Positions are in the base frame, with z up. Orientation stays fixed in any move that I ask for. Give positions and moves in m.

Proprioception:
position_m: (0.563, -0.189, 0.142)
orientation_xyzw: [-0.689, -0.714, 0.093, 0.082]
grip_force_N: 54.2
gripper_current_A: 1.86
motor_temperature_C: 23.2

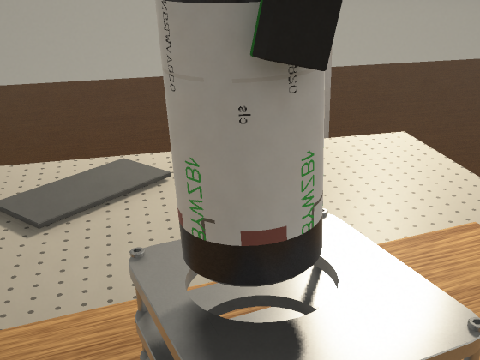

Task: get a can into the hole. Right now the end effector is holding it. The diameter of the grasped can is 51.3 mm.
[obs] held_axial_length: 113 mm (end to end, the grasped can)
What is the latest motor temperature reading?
23.2 C
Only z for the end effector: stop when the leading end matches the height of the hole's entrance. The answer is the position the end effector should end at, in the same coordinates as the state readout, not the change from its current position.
(0.563, -0.189, 0.128)
